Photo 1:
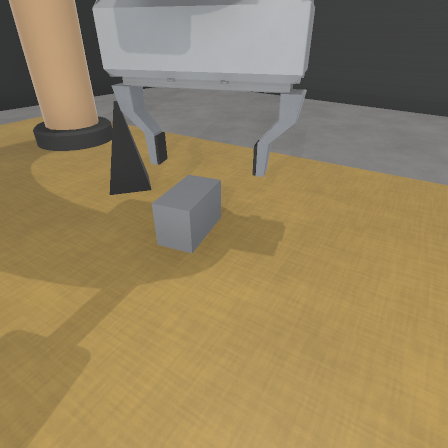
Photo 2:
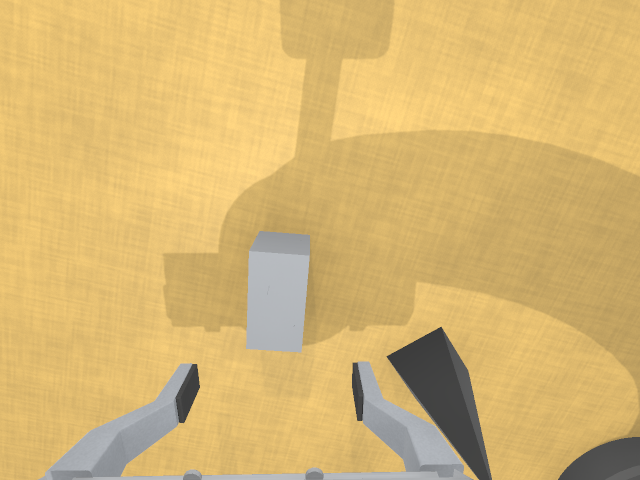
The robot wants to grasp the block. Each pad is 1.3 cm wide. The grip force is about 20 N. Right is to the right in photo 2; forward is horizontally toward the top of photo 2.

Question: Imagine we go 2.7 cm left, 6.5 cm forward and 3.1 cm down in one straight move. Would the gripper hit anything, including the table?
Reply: Yes
